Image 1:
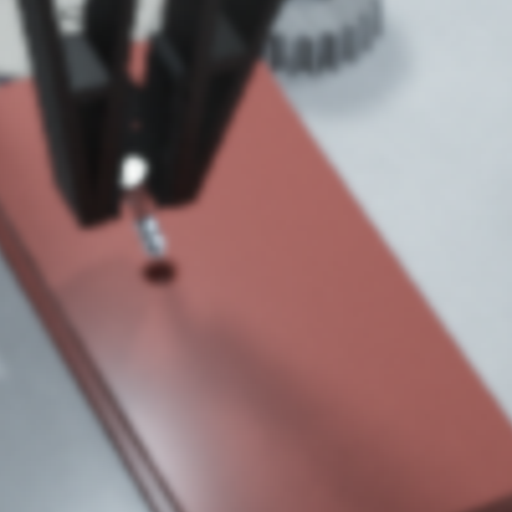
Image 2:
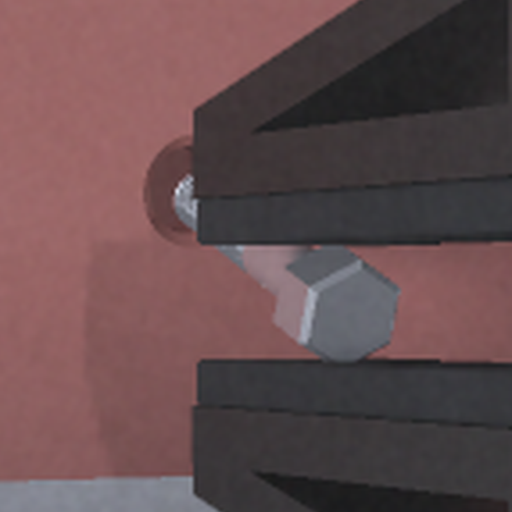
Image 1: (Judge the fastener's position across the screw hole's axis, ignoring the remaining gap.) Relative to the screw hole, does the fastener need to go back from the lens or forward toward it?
Forward toward the lens, 1.3 mm.

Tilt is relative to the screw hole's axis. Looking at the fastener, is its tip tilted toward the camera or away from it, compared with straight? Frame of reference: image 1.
away

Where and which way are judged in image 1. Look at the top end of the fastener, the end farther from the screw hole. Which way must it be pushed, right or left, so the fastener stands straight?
Right
